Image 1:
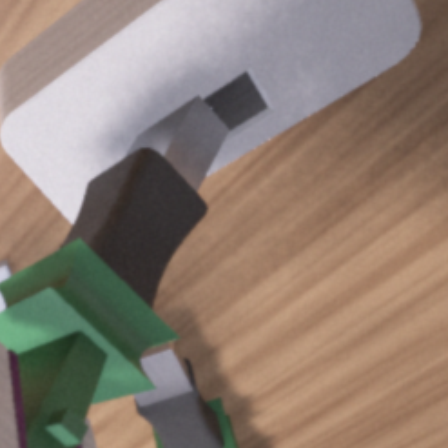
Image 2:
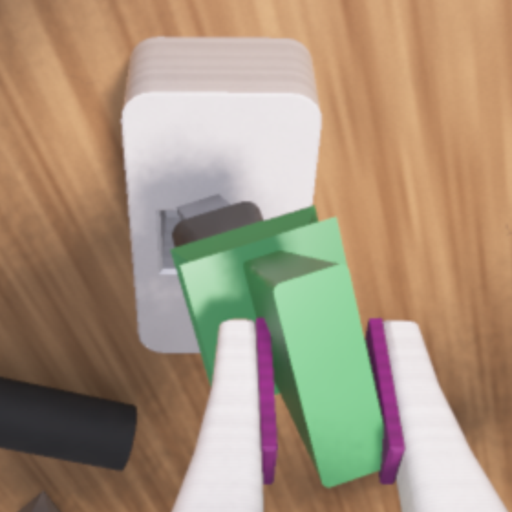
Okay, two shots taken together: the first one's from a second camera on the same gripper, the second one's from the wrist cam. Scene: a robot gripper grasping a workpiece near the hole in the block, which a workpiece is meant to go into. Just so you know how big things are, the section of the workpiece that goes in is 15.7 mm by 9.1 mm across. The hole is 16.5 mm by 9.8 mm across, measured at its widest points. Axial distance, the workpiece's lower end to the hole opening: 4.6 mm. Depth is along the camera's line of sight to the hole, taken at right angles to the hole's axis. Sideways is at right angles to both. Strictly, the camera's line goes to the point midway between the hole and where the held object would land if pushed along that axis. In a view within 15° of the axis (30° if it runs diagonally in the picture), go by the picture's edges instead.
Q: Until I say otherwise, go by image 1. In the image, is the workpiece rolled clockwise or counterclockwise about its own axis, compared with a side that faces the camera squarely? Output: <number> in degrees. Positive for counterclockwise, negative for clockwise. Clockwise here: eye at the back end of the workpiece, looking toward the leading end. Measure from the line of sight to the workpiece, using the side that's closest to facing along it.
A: -24.9

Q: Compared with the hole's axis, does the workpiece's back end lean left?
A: Yes

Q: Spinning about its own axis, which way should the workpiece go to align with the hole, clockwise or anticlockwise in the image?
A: It should go clockwise.

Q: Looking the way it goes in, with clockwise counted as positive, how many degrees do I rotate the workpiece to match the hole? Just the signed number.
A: +13.0

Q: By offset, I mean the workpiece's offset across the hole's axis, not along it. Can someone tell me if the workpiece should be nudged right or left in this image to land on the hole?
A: It should be nudged right.

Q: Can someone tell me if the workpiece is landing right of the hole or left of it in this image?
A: It's landing left of it.

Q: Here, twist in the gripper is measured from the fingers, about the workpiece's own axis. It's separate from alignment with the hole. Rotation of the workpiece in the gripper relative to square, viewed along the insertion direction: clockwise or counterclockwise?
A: Counterclockwise

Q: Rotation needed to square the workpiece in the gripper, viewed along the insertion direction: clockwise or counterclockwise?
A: Clockwise
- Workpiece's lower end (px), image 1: (182, 130)
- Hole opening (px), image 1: (218, 117)
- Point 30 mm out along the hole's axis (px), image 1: (255, 212)
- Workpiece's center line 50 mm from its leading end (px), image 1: (76, 320)
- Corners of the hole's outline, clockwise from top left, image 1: (167, 125), (247, 73), (269, 109), (191, 158)
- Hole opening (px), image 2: (184, 243)
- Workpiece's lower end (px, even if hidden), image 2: (206, 236)
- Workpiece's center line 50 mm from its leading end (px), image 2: (265, 301)
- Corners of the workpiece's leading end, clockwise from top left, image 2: (177, 207), (217, 195), (235, 263), (196, 275)
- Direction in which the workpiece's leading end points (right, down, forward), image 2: [-0.19, -0.31, 0.93]
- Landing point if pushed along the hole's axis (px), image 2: (206, 222)
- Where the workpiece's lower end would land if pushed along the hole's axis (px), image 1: (178, 118)

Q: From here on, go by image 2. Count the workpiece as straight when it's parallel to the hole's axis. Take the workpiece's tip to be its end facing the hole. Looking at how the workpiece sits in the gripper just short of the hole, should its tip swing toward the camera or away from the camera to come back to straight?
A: Its tip should swing 28.1° toward the camera.
